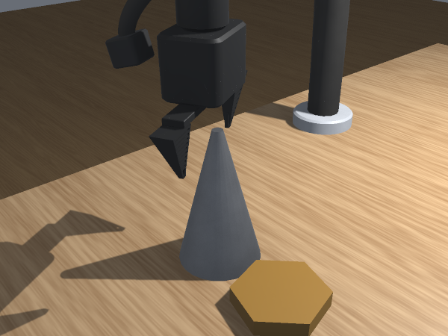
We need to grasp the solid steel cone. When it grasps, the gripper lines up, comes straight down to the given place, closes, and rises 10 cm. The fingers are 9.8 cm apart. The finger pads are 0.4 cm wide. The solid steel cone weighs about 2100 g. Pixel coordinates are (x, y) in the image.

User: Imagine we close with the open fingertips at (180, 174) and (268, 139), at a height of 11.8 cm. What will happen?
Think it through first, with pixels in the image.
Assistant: Way in: clear.
Between the pads: nothing. They close 0.5 cm to the side of it.
Answer: The fingers miss it, and close on air.
